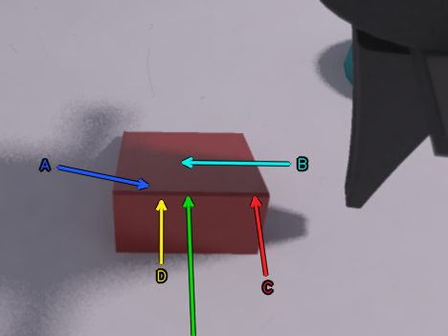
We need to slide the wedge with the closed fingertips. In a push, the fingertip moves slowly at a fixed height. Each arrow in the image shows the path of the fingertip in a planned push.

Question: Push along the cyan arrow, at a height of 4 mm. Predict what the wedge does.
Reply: It slides, and turns counterclockwise by about 30° (seen from above).
